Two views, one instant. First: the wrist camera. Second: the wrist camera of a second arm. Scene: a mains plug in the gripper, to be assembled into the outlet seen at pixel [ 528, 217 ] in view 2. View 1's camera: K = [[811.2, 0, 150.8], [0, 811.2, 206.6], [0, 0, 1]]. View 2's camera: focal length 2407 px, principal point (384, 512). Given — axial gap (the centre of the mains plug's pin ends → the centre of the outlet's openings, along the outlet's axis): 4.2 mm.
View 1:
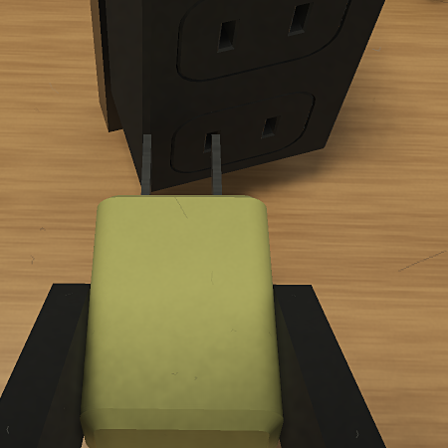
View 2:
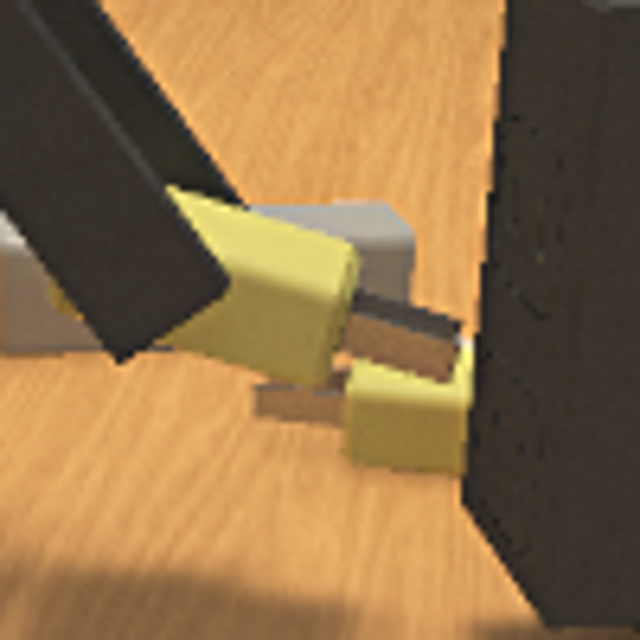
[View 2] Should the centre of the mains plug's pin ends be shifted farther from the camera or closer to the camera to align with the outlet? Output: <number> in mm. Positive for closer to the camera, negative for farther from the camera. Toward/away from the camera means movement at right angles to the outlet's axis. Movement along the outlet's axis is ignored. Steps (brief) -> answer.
View 2: tip at (456, 352), outlet at (528, 217)
View 1: tip at (181, 144), outlet at (264, 27)
Let g be the gap along the axis, d the offset away from view 2's camera, and s the offset downward in view 2
s ≈ 19.2 mm
In view 2 it looks 10.4 mm out along the axis: 0.95 g + 0.31 d - 0.01 s = 10.4
In view 1 it looks -22.5 mm across the axis (right is positive): -1.0 d - 0.05 s = -22.5
Solving: g = 4.1 mm, d = 21.5 mm
So: 21.5

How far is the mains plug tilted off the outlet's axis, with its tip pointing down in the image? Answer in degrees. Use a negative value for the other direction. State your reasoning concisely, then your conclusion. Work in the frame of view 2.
Tip at (456, 352)
30 mm back along its center line: (261, 293)
If it were straight, that would be at (256, 355)
The difference has a component of 61.7 px up in the image
At about 6.88 px/mm, that's 61.7 / 6.88 = 9.0 mm
Its rear end leans asin(9.0 / 30) = 17° that way, so its tip points down in the image
So: 17

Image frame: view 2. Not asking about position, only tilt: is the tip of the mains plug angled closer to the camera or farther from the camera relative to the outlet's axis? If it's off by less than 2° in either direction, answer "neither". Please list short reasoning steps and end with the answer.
If it were straight, the mains plug would be seen about 74° from end-on
It's seen about 86° from end-on
Its rear end leans 86 - 74 = 12° farther from the camera, so its tip points closer to the camera
So: Closer

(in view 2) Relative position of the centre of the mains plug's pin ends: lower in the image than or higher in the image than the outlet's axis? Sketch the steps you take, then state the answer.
Tip at (456, 352), outlet at (528, 217)
Gap along the axis ≈ 4.2 mm
Pushed straight in, it lands at (483, 352)
Its miss has a component of 134.7 px down in the image
Scale that way ≈ 7.01 px/mm
Offset = 134.7 / 7.01 = 19.2 mm
So: Lower
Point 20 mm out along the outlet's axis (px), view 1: (307, 128)
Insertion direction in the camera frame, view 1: [-0.28, -0.87, 0.40]
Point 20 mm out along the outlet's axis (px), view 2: (388, 217)
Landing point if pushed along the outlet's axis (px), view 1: (175, 125)
